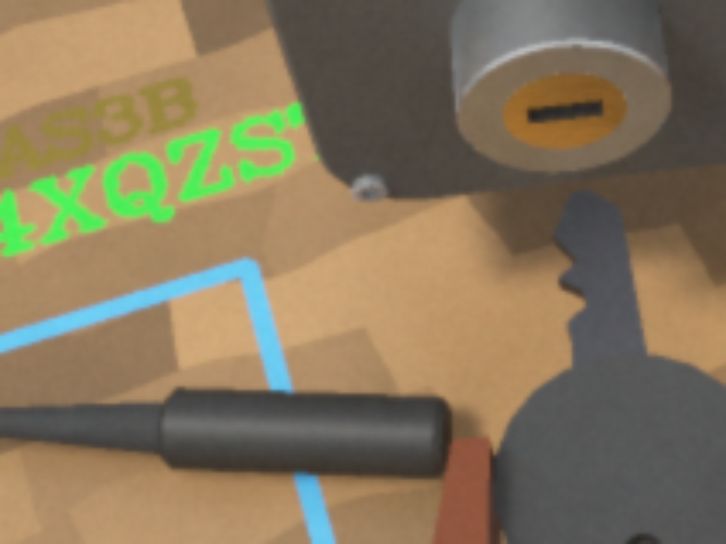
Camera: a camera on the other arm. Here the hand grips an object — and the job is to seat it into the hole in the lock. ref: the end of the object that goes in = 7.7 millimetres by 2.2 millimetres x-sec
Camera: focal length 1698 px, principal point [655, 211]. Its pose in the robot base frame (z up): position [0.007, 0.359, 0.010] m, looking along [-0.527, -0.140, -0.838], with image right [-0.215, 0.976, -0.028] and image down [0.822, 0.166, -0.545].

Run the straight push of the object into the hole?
No. Swing the object's tail end 2° left, pivoting on its leading end. Move the object 0.6 mm left. Then guide it straight in.

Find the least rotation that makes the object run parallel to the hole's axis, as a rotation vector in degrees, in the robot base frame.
[1, -1, -2]

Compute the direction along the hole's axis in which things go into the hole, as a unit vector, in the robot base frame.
[-0.94, -0.34, 0.00]

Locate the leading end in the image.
[581, 197]

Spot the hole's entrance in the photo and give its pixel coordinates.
[565, 111]

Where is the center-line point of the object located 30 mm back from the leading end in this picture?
[625, 454]

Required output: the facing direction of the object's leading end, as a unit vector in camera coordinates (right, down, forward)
[-0.17, -0.84, 0.52]

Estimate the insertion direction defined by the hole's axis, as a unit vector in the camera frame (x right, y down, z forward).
[-0.13, -0.83, 0.54]

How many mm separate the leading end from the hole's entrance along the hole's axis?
11.6 mm

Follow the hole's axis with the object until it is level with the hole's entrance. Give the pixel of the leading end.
[570, 110]

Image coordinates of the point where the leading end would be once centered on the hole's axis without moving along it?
[575, 198]

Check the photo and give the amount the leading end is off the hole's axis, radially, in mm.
0.6 mm
